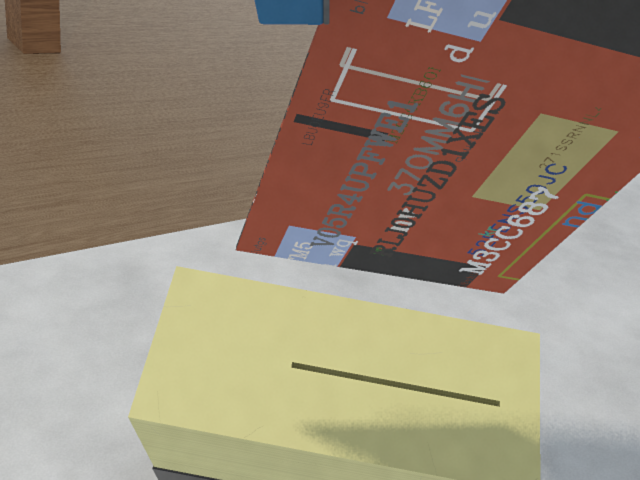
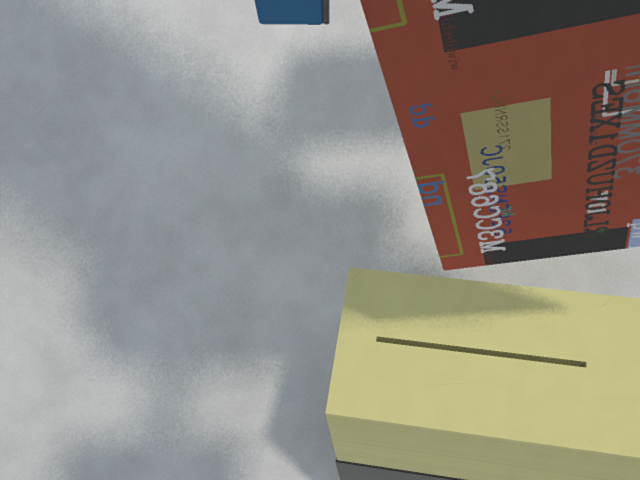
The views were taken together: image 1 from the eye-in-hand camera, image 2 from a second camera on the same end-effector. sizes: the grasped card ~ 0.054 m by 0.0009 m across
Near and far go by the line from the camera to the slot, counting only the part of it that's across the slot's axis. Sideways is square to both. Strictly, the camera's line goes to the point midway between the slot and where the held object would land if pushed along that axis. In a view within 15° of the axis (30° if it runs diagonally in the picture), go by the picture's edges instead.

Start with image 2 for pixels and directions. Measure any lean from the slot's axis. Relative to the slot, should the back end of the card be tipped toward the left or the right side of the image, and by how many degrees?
Toward the right side, 10 degrees

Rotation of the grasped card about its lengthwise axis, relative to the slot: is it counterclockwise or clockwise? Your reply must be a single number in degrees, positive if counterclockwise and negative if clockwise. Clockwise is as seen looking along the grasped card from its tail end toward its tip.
9

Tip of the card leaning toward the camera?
No

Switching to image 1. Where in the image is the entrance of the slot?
(395, 384)

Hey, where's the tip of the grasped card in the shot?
(375, 271)

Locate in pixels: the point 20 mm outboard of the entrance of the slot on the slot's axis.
(410, 355)

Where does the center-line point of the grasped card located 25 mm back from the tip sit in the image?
(430, 198)

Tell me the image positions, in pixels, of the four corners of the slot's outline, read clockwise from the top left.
(295, 362), (497, 400), (497, 406), (293, 368)

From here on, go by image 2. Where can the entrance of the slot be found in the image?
(478, 351)

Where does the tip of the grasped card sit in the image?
(583, 252)

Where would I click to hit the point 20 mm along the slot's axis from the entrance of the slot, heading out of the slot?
(488, 320)

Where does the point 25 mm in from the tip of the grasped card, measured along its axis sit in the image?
(588, 180)

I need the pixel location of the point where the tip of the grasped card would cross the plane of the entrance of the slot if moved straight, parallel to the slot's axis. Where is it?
(531, 357)

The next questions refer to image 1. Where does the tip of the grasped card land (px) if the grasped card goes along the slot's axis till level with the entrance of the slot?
(343, 375)

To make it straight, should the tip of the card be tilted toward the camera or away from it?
The tip should be tilted 5° away from the camera.

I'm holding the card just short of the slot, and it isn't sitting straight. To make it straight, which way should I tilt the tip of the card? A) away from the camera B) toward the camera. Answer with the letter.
A

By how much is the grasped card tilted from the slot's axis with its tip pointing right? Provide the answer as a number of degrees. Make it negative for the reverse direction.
-11

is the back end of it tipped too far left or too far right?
right

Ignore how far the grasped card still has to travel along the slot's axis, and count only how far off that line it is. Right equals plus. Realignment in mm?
13.1 mm

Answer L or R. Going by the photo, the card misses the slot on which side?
L
